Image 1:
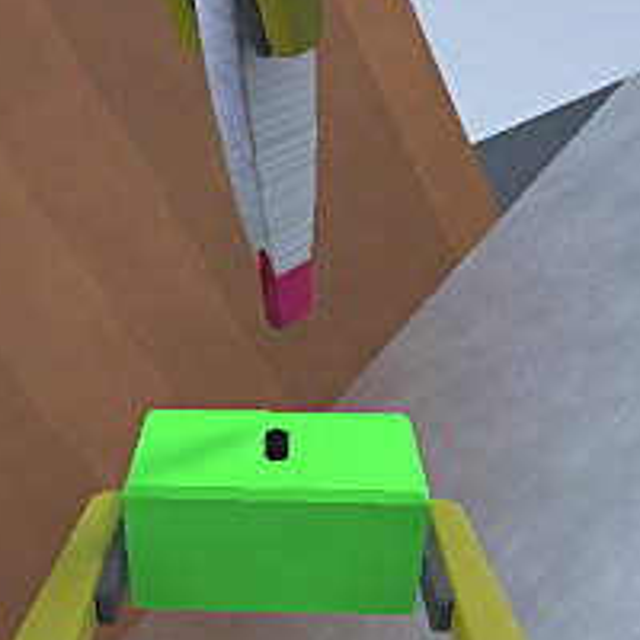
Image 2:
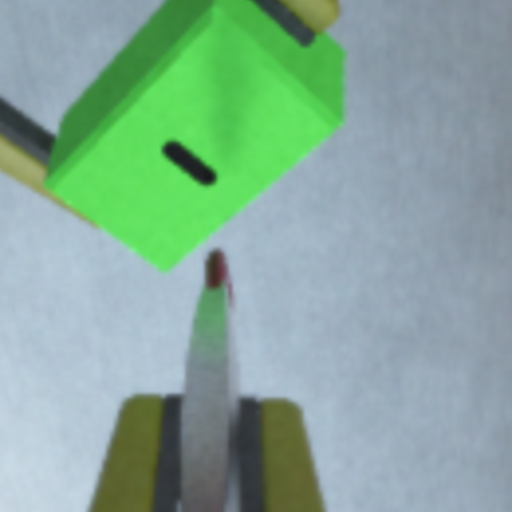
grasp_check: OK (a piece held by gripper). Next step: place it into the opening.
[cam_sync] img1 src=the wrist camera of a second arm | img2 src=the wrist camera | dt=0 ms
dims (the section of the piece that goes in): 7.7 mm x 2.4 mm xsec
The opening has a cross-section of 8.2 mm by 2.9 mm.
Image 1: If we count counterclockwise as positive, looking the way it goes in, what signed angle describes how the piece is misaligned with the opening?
-37°
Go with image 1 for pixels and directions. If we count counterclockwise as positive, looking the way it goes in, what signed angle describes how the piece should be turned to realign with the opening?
37°
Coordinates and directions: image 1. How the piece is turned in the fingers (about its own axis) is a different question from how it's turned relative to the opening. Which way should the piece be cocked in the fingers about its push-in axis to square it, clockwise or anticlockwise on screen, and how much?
clockwise, 12°
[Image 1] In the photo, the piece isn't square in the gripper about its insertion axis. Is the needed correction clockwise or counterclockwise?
Clockwise
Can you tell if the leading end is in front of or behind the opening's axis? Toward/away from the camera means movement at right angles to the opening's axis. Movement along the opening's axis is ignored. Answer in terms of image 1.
behind
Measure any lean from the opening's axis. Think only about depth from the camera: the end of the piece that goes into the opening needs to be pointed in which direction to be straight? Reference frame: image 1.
Toward the camera
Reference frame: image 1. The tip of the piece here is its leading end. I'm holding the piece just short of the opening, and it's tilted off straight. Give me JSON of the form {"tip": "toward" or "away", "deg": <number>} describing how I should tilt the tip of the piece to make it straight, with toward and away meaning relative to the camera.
{"tip": "toward", "deg": 2}
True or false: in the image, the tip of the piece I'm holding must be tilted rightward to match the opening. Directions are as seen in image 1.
False
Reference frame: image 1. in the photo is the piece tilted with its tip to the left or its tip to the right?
right
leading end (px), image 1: (291, 318)
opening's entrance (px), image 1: (276, 444)
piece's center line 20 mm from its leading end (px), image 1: (269, 122)
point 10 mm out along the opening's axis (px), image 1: (278, 361)
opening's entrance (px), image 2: (189, 163)
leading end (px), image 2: (220, 271)
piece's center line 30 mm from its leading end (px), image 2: (214, 443)
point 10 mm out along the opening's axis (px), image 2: (181, 217)
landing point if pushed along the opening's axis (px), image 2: (227, 206)
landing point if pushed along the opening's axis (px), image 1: (288, 416)
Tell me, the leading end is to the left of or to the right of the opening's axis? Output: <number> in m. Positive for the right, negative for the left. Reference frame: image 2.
0.0054
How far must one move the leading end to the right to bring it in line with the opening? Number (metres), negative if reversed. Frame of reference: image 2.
-0.0054
